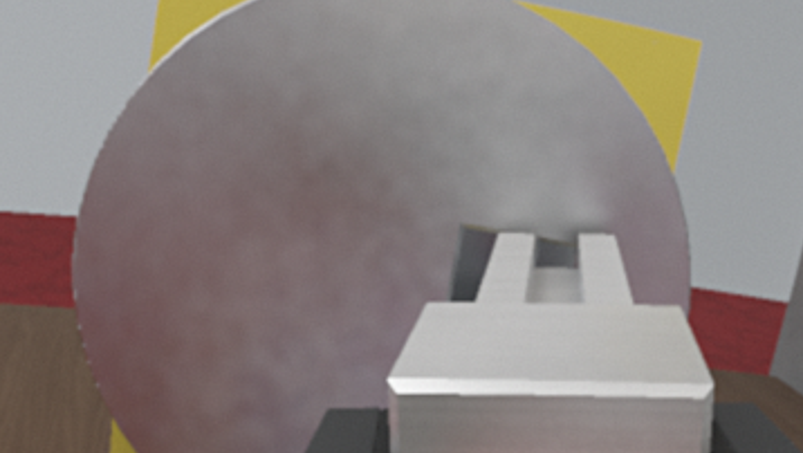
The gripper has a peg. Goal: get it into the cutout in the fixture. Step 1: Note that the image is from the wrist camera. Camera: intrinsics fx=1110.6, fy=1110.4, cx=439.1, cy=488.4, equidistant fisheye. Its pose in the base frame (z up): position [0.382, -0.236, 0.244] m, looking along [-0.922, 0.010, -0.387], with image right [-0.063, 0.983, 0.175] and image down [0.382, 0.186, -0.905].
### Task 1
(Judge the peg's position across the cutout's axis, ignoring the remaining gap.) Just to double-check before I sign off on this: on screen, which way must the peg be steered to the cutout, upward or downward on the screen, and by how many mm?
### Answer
Downward, 2.0 mm

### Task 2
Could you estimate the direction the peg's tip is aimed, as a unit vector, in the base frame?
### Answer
[-1.00, 0.04, 0.01]

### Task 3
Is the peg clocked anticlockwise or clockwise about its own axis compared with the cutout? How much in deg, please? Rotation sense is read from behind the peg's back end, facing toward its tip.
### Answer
Anticlockwise, 11.3°

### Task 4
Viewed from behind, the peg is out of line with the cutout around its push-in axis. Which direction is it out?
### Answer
Counterclockwise

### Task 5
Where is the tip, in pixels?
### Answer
(556, 289)

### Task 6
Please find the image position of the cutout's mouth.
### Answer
(510, 293)

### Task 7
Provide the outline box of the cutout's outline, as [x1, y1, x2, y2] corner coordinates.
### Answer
[444, 230, 577, 355]

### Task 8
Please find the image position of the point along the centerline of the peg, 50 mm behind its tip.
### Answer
(554, 360)

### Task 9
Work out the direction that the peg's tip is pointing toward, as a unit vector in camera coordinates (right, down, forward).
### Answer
[0.11, -0.38, 0.92]

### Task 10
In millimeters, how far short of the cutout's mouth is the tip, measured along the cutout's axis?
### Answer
Can't tell exactly from nearly end-on: roughly 0 to 8 mm. A side view would help.

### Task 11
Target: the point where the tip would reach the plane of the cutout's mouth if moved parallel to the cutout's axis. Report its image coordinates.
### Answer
(553, 284)

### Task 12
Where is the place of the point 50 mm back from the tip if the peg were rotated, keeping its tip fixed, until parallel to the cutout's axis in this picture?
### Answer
(588, 363)

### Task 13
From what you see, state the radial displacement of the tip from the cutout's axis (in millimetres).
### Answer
8.8 mm
